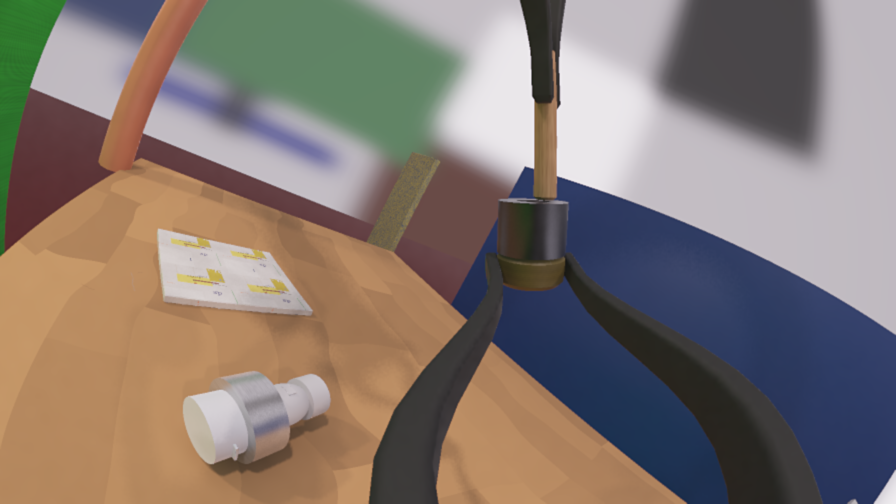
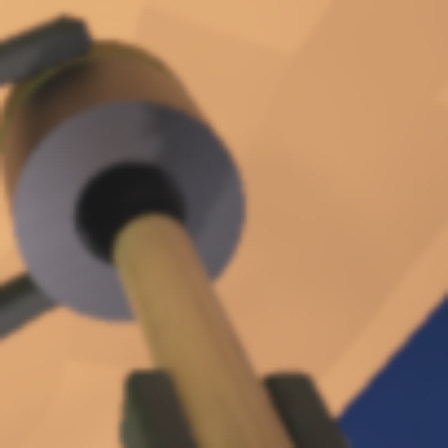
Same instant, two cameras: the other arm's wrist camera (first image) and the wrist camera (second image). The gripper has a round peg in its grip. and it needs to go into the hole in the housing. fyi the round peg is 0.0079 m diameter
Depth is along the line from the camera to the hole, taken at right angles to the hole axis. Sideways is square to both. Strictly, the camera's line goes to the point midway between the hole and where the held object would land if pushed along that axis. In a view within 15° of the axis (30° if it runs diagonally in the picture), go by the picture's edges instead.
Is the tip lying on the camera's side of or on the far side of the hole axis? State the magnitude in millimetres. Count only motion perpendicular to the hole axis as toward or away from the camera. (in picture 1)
far side, 1.5 mm
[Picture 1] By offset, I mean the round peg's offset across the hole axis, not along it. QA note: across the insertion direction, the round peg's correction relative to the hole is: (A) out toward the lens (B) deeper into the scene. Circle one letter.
A
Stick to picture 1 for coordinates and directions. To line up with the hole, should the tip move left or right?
left
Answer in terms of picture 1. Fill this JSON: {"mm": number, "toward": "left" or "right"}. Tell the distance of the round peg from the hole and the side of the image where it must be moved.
{"mm": 3.9, "toward": "left"}
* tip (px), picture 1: (544, 199)
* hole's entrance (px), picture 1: (533, 200)
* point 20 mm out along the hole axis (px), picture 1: (534, 142)
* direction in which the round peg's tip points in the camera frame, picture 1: [0.00, 0.98, 0.22]
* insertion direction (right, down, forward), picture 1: [0.00, 0.98, 0.22]
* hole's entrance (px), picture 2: (130, 214)
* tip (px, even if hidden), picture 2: (151, 249)
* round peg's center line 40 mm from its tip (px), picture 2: (230, 435)
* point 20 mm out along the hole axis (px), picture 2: (163, 291)
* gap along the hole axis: 0.5 mm
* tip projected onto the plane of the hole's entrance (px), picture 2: (150, 247)
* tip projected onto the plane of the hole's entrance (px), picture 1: (544, 201)
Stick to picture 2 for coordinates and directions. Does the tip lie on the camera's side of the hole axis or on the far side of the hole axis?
far side
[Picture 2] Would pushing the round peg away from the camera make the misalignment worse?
Yes
